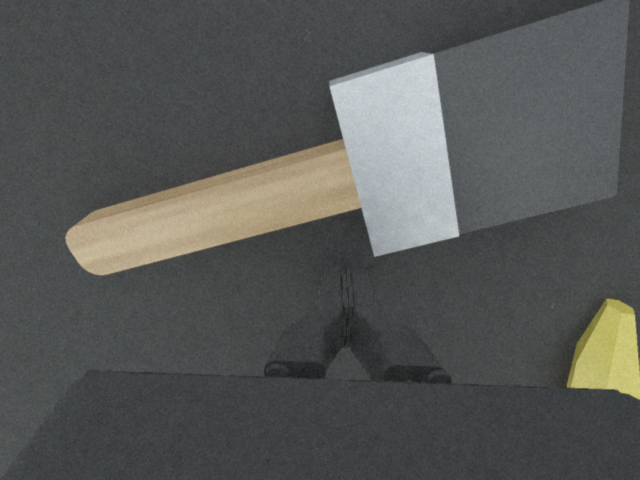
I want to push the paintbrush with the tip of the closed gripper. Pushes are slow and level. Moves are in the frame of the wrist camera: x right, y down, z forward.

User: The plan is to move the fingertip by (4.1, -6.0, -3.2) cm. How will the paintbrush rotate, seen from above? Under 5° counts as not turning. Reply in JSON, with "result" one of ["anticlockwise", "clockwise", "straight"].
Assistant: {"result": "anticlockwise"}

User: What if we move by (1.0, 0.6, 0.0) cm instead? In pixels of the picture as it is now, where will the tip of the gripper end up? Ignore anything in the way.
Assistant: (372, 304)
